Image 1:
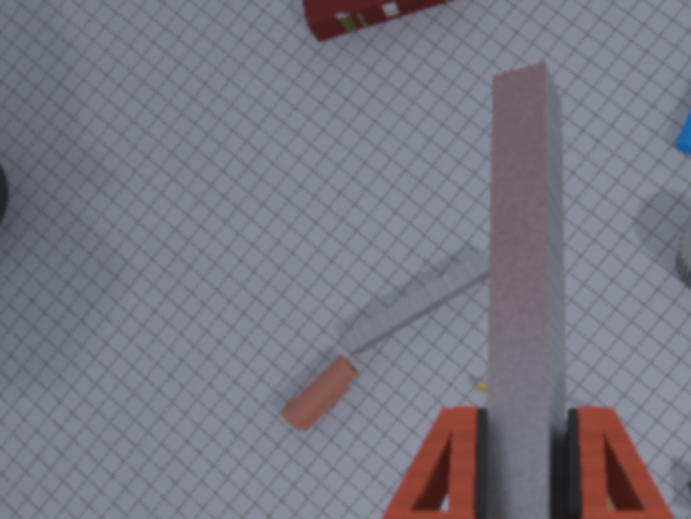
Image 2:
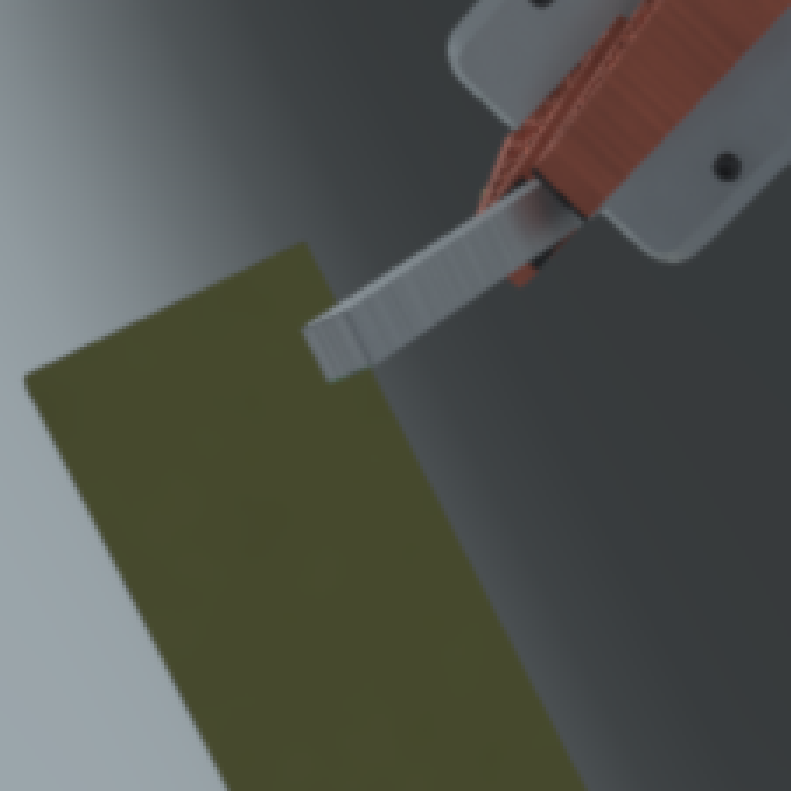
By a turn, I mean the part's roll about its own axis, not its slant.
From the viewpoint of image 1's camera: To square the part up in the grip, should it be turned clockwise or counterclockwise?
Clockwise

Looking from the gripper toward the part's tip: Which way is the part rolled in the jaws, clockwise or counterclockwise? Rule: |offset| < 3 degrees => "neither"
Counterclockwise

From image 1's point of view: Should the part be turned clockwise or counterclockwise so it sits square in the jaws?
Clockwise
